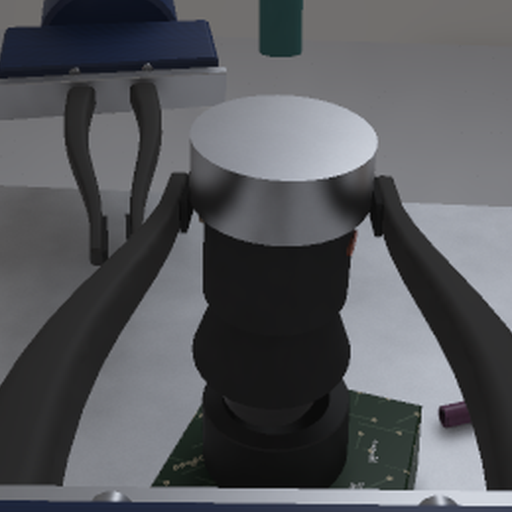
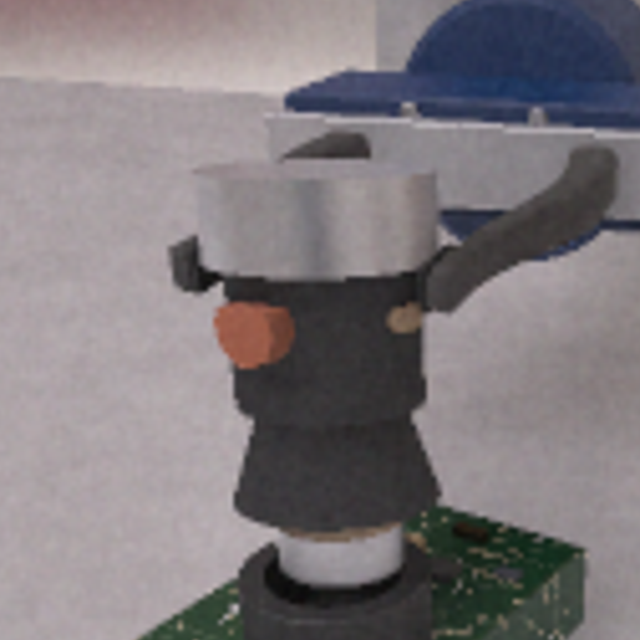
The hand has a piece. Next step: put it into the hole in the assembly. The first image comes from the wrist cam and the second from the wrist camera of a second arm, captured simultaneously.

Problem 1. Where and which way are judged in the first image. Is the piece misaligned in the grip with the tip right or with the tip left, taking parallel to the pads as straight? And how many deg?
2° left

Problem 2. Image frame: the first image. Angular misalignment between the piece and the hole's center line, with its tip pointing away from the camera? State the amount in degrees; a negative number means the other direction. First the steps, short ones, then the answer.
If it were straight, the piece would be seen about 52° from end-on
It's seen about 45° from end-on
Its upper end leans 52 - 45 = 7° toward the camera, so its tip points away from the camera
Final answer: 7

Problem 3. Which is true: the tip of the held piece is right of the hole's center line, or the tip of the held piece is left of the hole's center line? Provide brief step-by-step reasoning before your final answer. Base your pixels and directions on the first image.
Tip at (269, 389), hole at (276, 394)
Gap along the axis ≈ 1.8 mm
Pushed straight in, it lands at (269, 394)
Its miss has a component of 7.1 px left
Scale that way ≈ 3.67 px/mm
Offset = 7.1 / 3.67 = 1.9 mm
Final answer: left
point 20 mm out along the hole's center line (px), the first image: (277, 328)
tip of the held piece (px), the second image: (343, 563)
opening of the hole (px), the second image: (334, 570)
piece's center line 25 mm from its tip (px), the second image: (335, 447)
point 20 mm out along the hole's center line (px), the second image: (326, 484)
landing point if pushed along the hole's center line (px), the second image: (343, 570)

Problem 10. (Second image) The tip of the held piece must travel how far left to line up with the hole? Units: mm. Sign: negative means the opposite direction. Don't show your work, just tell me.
1.9

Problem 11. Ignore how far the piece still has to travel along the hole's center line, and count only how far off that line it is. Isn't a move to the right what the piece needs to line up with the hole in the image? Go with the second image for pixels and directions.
No
